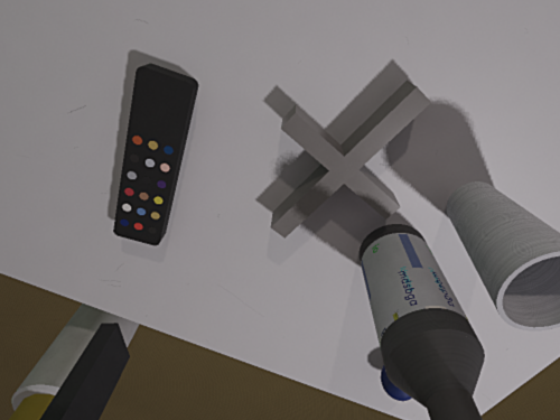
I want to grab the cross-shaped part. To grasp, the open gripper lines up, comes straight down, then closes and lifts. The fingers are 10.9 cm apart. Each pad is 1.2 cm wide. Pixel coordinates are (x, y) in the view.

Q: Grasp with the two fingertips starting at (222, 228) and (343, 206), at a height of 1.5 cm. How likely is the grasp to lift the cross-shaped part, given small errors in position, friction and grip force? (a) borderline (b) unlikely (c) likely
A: a
